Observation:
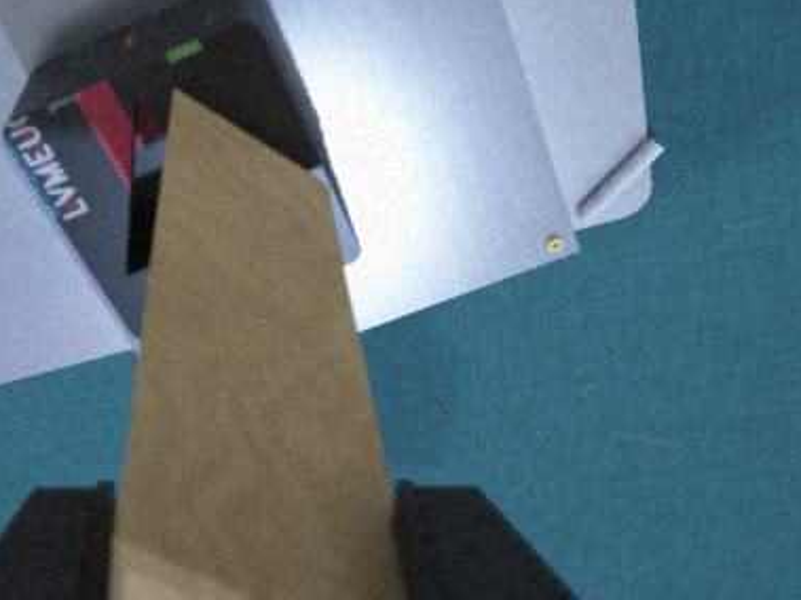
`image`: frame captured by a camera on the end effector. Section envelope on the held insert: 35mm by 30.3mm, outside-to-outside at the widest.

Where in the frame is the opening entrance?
(189, 197)
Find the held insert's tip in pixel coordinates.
(221, 171)
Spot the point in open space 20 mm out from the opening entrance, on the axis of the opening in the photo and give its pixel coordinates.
(189, 260)
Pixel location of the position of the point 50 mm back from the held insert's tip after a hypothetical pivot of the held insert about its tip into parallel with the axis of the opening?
(235, 369)
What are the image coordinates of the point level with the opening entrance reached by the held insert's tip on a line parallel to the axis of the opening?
(220, 167)
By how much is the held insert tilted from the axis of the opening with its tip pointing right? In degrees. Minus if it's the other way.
2.6
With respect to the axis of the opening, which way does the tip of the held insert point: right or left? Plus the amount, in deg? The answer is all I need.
right, 2.6°
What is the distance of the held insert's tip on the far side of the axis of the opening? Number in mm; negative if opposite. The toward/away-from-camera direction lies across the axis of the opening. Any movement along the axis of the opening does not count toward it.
-6.3
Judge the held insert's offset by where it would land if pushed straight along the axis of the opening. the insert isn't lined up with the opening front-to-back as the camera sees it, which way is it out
forward, toward the camera
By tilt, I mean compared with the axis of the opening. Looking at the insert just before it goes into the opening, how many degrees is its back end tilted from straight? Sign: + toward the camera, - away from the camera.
-3.1°
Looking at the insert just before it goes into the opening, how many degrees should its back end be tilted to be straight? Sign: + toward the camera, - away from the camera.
+3.1°
